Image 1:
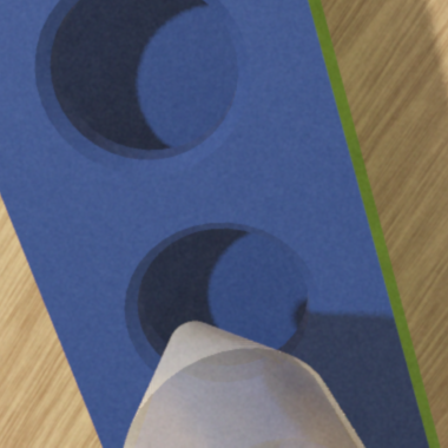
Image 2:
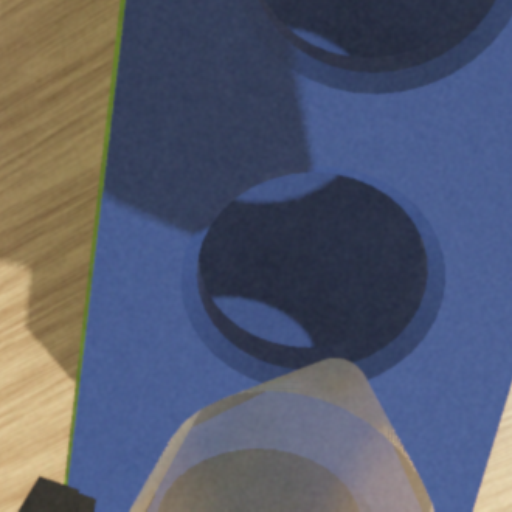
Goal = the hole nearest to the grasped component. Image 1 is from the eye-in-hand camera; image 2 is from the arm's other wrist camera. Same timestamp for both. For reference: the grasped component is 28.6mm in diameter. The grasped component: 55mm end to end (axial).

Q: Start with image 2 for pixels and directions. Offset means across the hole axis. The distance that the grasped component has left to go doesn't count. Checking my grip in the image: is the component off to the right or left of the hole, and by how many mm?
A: Right, 1.8 mm

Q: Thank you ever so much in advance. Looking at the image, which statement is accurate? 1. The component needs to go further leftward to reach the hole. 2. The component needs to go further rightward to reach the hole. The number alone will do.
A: 1

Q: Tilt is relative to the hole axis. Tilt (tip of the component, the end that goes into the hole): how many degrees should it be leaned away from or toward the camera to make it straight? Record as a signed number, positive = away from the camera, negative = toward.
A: -9°

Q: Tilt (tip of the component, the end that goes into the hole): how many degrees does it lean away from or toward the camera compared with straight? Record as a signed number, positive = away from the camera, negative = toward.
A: 9°

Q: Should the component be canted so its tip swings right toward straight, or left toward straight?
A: Left

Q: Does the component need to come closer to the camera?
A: Yes.

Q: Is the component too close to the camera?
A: No.

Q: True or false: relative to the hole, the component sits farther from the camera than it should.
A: True
